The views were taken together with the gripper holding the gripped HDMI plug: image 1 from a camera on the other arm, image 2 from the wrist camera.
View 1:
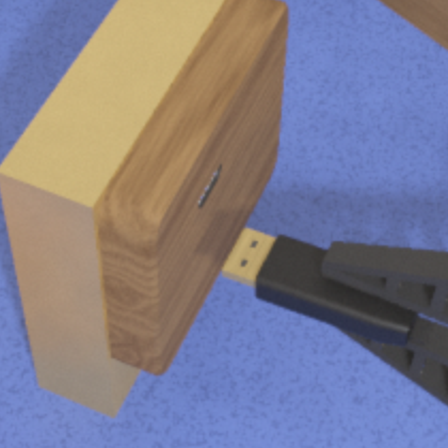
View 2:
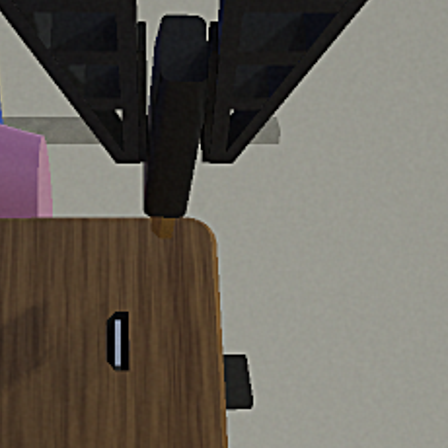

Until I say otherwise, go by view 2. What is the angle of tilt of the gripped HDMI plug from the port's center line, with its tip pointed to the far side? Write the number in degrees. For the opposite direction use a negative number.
0
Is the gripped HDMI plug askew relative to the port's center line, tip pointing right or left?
Left
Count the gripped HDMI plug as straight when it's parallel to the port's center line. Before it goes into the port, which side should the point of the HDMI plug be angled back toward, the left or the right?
It should be angled back toward the right.
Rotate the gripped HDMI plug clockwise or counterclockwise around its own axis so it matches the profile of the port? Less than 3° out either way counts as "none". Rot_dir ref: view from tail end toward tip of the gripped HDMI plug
none
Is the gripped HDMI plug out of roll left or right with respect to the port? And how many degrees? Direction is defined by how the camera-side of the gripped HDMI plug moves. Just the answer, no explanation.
Left, 1°
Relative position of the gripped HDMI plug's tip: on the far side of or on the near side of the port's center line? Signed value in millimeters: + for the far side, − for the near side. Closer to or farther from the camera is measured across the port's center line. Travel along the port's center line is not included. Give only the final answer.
+23.3
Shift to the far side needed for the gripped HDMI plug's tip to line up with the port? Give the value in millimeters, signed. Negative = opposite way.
-23.3
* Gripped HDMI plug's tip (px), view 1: [232, 253]
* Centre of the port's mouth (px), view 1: [210, 187]
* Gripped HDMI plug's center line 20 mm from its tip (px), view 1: [309, 280]
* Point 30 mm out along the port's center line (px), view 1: [315, 226]
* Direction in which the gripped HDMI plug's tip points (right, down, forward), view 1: [-0.91, -0.29, 0.29]
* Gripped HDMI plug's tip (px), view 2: [160, 211]
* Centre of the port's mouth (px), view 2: [117, 340]
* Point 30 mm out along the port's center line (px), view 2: [115, 273]
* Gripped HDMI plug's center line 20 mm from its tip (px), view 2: [169, 151]
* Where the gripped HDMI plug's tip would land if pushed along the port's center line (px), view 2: [158, 251]
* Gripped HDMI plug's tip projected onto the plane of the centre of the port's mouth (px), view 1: [172, 230]
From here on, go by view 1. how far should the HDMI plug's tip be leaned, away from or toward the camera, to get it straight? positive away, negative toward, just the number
-2°
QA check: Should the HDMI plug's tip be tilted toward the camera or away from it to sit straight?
The tip should be tilted 2° toward the camera.
